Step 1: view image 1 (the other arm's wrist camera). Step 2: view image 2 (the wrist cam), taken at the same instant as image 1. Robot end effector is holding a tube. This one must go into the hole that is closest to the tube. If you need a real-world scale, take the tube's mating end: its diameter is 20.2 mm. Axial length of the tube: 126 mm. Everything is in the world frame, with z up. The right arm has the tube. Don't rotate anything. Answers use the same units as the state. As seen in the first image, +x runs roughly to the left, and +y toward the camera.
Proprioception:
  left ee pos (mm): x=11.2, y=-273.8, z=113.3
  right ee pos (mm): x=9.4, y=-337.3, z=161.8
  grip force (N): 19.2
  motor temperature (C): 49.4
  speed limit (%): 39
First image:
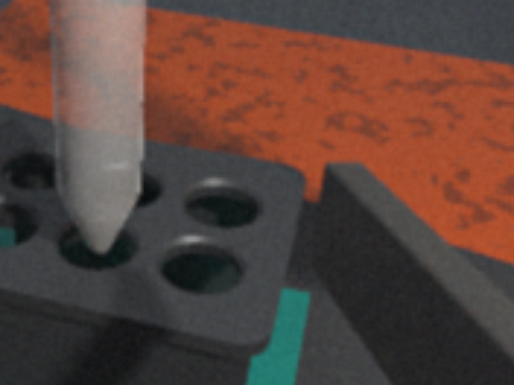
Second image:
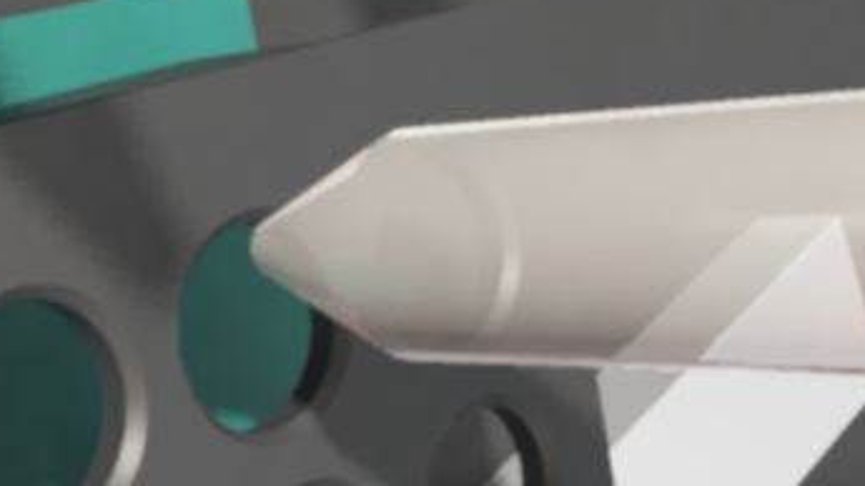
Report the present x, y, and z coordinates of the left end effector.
x=11.2, y=-273.8, z=113.3
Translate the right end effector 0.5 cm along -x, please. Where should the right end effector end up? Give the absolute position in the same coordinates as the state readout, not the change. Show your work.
Now at x=9.4, y=-337.3, z=161.8
Move by x=-5.0, y=0.0, z=0.0
x: 9.4 - 5.0 = 4.4
y: -337.3 + 0.0 = -337.3
z: 161.8 + 0.0 = 161.8
Final answer: x=4.4, y=-337.3, z=161.8
